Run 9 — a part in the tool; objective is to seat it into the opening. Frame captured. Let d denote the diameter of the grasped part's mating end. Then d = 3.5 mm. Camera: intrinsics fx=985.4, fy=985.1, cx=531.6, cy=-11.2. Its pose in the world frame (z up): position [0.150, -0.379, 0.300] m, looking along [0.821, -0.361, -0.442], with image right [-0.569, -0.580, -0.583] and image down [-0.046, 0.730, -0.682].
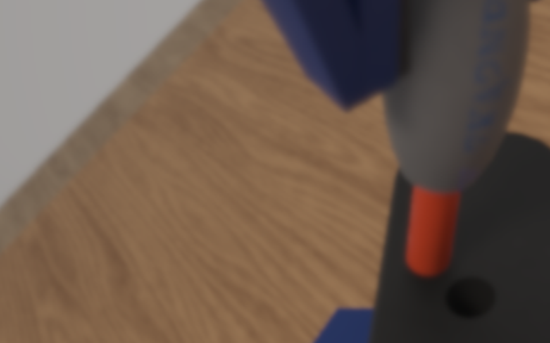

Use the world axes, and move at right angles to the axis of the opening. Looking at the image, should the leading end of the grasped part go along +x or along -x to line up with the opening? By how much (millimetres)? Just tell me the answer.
-x, 5 mm
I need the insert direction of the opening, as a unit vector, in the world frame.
[0.42, 0.40, -0.81]
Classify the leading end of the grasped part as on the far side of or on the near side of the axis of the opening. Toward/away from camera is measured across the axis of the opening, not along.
far side
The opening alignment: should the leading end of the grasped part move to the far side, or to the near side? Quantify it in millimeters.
near side, 4 mm
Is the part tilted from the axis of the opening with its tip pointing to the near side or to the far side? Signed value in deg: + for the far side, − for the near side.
1
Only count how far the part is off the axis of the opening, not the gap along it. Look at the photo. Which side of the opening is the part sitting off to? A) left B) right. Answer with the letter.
A
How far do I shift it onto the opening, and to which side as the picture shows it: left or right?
3 mm to the right
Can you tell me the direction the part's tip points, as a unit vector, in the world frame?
[0.50, 0.48, -0.72]
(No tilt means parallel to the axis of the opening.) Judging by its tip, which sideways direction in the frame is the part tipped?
Left
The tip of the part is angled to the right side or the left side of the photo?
It is angled to the left side.
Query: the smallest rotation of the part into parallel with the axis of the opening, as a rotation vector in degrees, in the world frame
[-6, 6, 0]
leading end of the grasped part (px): (428,258)
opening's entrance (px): (470,297)
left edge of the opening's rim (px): (445,299)
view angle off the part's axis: 40 deg
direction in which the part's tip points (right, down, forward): [-0.14, 0.82, 0.56]
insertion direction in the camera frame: [0.00, 0.83, 0.56]
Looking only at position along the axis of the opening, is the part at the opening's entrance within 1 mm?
yes
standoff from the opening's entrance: 0 mm
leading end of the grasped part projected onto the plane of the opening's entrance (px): (428,261)
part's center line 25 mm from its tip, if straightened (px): (406,8)
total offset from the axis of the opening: 5 mm
